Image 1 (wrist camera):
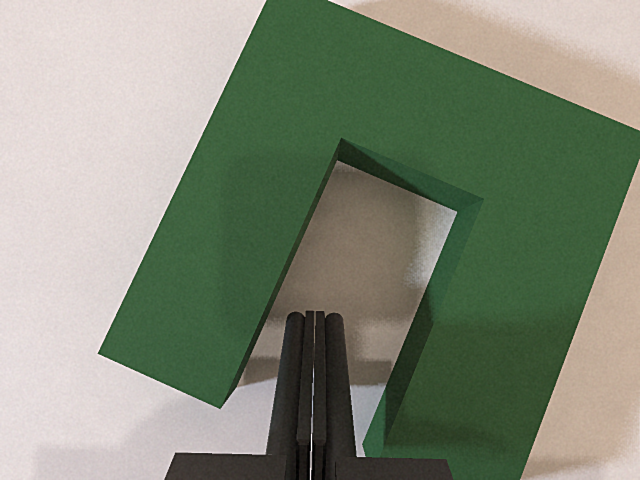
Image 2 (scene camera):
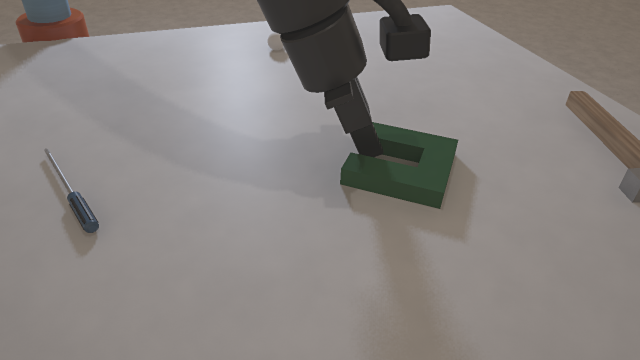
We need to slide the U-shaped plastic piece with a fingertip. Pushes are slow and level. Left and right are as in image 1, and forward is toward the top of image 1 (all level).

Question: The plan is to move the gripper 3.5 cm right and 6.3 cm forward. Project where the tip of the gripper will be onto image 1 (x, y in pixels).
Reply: [458, 89]

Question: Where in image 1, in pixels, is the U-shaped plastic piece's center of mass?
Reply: [383, 225]

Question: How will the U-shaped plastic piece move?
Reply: It slides along with almost no turn.
